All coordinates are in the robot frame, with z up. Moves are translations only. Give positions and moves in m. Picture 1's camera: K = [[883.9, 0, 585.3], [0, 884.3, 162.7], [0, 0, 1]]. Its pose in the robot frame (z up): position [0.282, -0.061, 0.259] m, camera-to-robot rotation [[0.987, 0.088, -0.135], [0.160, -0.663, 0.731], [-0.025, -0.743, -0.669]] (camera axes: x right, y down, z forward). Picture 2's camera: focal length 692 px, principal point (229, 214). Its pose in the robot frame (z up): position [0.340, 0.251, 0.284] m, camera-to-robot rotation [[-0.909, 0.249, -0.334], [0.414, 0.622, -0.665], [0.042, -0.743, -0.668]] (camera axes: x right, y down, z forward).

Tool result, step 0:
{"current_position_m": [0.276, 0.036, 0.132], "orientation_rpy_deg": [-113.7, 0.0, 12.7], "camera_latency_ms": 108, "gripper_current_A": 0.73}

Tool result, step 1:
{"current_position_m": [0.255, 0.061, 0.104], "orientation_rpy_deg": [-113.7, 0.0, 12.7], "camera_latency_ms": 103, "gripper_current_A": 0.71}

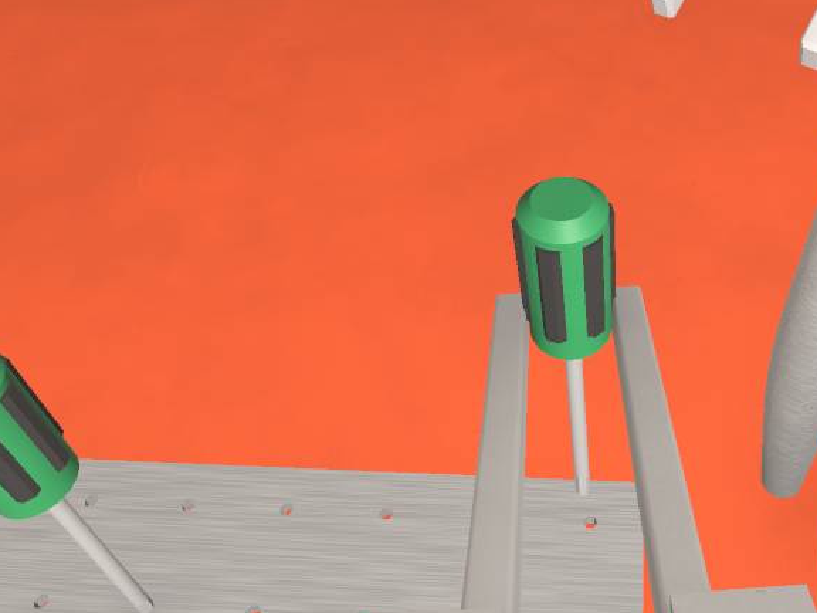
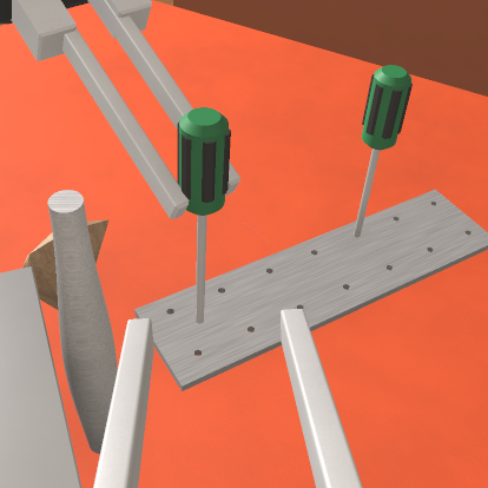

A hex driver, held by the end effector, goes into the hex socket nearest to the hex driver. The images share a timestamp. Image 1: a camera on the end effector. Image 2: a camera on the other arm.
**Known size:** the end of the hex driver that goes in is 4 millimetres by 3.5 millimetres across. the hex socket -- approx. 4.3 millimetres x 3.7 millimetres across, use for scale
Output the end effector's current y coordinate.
0.061
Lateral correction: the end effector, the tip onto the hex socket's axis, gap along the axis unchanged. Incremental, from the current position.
[0.001, 0.002, 0.000]
